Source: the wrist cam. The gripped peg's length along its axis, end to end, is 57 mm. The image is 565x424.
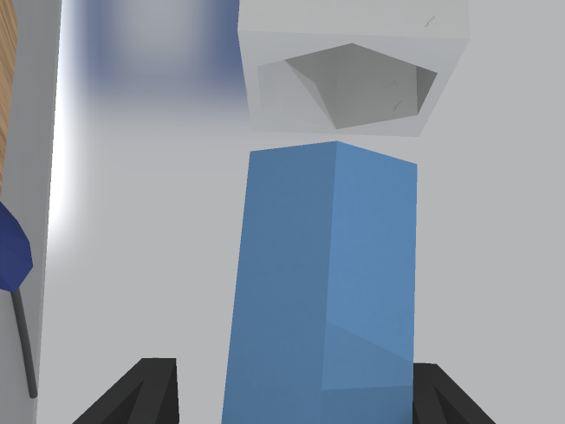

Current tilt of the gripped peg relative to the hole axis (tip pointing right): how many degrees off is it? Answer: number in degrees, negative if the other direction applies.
2.4
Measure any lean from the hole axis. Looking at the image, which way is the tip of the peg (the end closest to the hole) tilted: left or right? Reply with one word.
right
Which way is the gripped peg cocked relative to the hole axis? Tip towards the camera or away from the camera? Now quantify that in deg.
0.7° towards
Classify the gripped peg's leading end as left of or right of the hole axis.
Left
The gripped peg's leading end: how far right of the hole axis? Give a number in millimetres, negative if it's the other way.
-1
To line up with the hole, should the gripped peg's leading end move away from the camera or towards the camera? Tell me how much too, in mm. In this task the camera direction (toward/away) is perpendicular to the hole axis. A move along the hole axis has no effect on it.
2 mm away
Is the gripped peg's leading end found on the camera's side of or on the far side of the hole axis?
Camera's side
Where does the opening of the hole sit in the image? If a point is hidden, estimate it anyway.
x=343, y=92
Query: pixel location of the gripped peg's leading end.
x=330, y=172
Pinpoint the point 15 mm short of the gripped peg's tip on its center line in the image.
x=322, y=291
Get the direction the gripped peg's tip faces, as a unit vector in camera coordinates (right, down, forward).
[0.08, -0.95, 0.31]
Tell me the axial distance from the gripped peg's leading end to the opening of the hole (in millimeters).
12
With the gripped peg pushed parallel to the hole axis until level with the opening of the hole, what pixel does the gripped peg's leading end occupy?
x=332, y=84
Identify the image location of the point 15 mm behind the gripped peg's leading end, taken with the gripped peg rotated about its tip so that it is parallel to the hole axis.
x=328, y=291
